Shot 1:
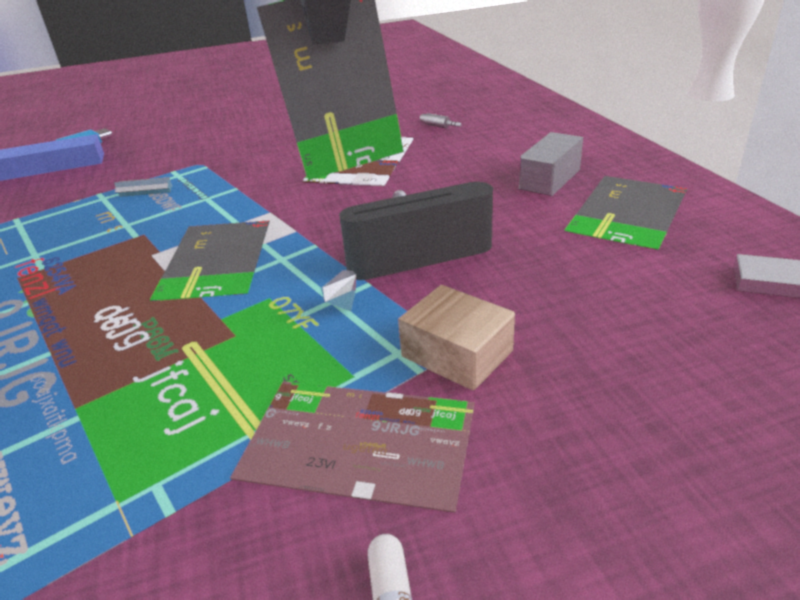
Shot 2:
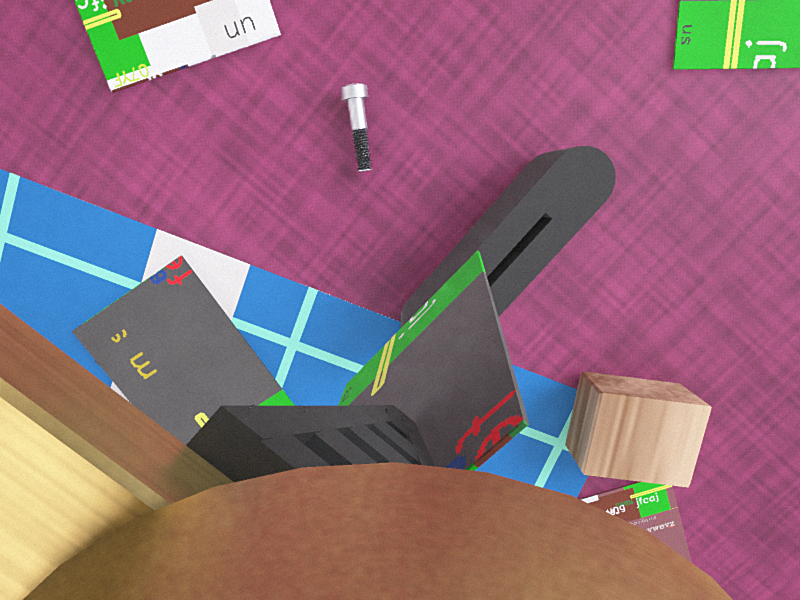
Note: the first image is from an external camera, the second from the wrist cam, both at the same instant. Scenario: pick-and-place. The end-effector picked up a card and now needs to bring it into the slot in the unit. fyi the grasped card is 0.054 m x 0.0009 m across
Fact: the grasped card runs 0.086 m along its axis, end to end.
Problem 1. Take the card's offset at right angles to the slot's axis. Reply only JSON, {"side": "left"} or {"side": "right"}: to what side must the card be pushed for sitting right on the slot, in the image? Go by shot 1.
{"side": "right"}

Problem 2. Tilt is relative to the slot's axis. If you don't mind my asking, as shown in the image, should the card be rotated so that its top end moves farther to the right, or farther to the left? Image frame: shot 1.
Its top end should move 7° farther to the right.

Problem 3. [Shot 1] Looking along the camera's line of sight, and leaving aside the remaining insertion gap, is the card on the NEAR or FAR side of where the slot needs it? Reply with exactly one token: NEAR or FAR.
FAR
